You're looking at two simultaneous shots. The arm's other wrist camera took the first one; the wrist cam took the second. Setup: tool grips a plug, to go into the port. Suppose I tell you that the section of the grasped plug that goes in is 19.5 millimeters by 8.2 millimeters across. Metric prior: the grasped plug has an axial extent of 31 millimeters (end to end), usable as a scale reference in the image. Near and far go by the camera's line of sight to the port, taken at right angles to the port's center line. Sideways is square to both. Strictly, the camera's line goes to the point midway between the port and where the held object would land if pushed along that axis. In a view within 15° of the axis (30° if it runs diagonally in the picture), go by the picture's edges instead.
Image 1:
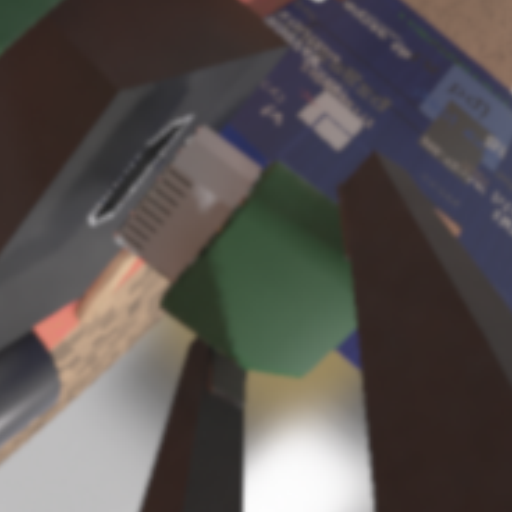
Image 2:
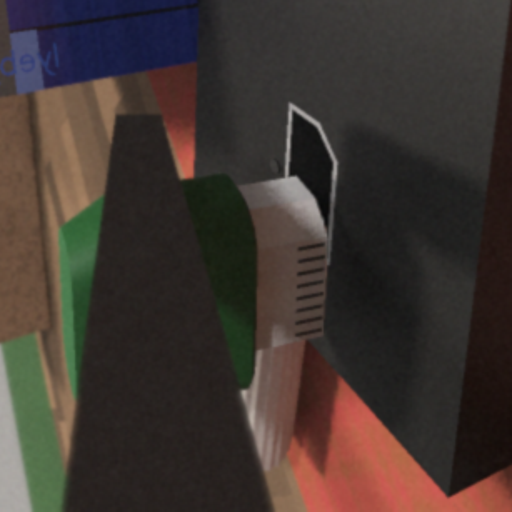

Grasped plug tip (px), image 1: (152, 187)
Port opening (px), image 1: (134, 174)
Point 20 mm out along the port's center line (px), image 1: (238, 274)
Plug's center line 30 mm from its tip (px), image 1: (338, 322)
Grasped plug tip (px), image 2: (310, 264)
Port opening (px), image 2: (308, 193)
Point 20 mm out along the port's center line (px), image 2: (175, 230)
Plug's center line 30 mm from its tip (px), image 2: (73, 311)
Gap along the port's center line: 4.5 mm
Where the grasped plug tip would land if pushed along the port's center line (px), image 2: (340, 254)
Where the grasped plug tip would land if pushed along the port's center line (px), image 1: (128, 163)
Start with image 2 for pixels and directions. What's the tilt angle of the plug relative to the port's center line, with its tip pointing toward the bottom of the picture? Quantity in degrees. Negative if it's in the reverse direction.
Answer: 5
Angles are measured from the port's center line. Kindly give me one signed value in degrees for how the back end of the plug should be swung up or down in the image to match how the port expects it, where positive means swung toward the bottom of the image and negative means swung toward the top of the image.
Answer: +5°
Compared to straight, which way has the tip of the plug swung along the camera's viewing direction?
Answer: Toward the camera
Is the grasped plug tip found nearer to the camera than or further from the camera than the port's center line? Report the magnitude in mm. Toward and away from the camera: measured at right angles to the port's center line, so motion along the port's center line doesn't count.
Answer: Nearer, 2.1 mm
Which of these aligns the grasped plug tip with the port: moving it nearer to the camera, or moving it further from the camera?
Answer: Further
